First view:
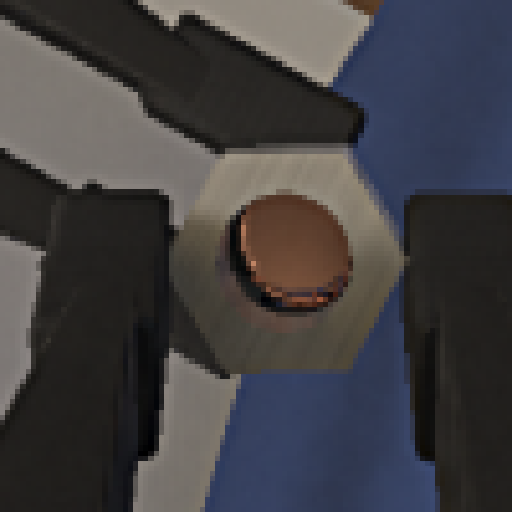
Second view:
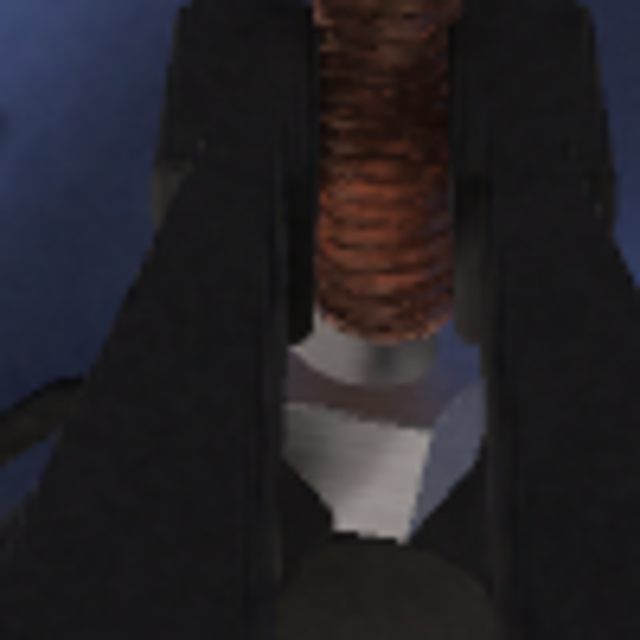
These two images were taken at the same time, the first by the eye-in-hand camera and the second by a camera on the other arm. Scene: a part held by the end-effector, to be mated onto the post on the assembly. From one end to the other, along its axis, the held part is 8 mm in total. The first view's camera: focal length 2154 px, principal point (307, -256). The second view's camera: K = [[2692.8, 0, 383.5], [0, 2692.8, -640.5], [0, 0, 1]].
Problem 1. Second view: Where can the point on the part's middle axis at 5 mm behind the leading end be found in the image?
(345, 395)
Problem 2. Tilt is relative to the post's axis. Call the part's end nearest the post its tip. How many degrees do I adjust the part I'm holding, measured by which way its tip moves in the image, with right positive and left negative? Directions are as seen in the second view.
-11°
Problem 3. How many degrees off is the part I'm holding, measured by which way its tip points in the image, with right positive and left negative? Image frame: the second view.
11°
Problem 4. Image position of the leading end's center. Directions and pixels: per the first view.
(292, 249)
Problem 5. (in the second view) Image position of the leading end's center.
(359, 331)
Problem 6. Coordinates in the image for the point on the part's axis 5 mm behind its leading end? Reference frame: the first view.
(287, 256)
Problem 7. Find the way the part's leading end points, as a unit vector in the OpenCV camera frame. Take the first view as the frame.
[0.07, 0.12, 0.99]
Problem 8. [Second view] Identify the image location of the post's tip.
(386, 297)
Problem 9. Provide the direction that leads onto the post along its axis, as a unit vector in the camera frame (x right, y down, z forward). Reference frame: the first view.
[-0.01, 0.30, 0.96]
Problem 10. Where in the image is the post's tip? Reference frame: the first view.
(301, 232)
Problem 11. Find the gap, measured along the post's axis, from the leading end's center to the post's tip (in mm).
2.6
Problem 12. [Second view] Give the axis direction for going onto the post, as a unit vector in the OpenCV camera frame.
[0.00, -0.96, -0.29]
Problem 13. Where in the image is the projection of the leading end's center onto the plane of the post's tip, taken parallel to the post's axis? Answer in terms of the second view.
(359, 296)
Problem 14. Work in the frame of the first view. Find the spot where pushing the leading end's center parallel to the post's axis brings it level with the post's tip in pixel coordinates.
(292, 251)
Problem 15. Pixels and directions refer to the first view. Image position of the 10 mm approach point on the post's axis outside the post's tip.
(302, 221)
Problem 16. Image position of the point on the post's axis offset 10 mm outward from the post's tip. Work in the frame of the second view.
(386, 429)
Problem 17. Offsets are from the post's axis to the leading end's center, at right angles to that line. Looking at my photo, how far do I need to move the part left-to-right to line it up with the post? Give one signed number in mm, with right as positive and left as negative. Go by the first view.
+0.7 mm
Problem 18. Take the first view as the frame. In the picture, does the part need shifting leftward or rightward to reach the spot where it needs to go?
It needs shifting rightward.
